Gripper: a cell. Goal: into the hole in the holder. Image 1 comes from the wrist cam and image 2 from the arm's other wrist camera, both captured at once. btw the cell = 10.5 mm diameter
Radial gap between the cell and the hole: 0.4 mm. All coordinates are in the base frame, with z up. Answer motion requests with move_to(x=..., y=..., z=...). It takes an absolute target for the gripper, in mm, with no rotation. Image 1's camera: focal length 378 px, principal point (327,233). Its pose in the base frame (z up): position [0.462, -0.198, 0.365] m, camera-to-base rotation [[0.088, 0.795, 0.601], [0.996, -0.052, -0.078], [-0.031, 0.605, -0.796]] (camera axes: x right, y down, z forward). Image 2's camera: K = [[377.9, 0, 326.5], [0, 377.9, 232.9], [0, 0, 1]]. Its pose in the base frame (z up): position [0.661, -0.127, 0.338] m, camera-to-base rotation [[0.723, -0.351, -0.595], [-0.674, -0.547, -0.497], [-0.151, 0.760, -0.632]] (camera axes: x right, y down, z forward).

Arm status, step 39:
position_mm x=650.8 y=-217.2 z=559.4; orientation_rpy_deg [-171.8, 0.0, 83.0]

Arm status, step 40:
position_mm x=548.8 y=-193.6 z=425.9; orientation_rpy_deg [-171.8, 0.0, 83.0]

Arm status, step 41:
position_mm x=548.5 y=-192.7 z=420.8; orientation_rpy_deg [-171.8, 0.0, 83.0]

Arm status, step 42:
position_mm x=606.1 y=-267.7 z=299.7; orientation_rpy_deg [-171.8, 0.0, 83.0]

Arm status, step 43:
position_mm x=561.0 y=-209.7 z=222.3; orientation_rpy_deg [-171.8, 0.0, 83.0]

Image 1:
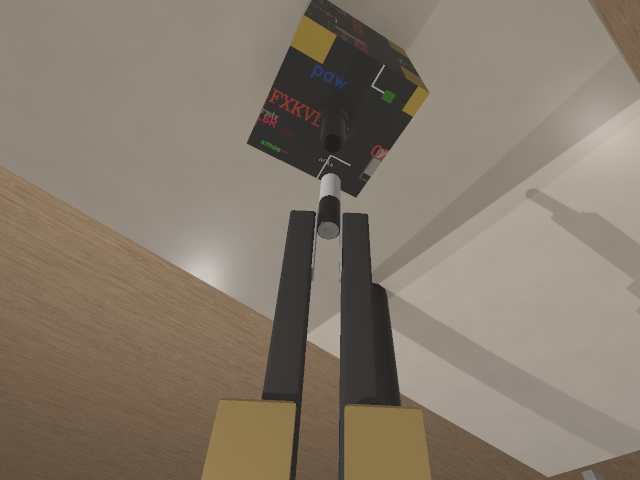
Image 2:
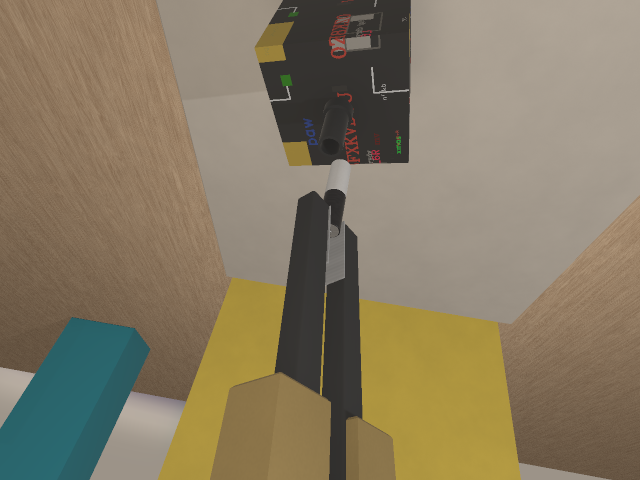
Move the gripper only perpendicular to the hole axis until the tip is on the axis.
move_to(x=549.9, y=-208.3, z=222.3)

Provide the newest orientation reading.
[-171.8, 0.0, 83.0]
